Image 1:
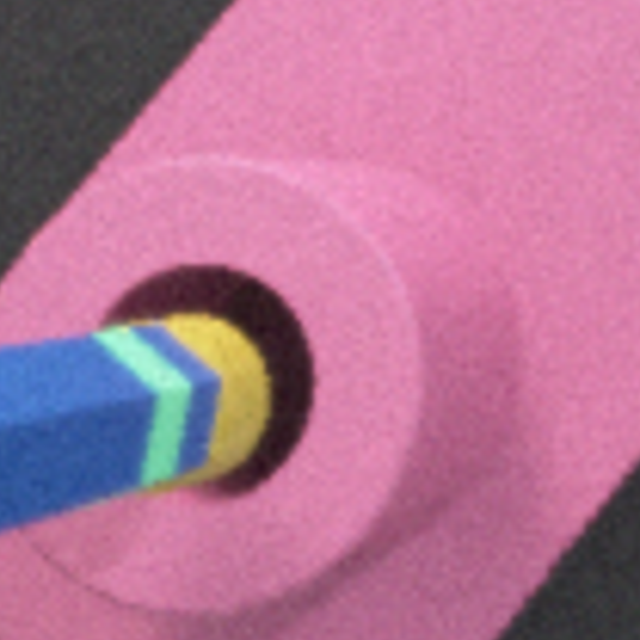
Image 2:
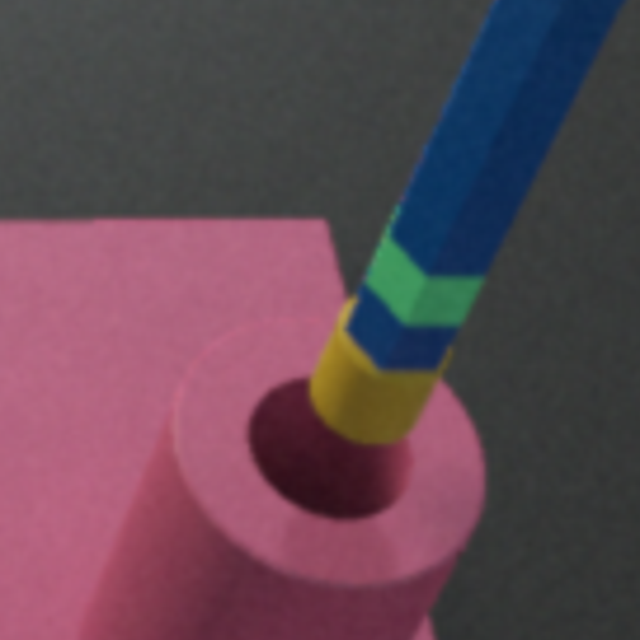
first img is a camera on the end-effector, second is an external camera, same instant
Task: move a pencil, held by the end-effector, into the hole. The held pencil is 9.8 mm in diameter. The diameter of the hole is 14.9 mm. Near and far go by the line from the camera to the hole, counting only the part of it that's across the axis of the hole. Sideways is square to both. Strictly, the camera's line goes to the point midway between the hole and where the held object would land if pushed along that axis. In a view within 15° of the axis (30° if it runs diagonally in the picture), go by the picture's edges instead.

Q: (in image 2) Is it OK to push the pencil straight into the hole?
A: Yes. It's lined up and straight, so guide it straight in.
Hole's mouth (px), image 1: (197, 384)
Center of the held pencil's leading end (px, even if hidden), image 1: (192, 398)
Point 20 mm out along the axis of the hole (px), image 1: (111, 403)
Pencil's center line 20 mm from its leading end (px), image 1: (102, 418)
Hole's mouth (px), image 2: (330, 447)
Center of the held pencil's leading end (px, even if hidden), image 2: (363, 402)
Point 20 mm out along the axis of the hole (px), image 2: (391, 321)
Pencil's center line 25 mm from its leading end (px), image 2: (442, 239)
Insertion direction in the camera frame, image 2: [-0.13, 0.66, 0.74]
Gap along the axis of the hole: 6.5 mm
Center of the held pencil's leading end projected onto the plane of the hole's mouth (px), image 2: (343, 442)
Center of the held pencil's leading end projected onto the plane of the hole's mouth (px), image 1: (218, 392)
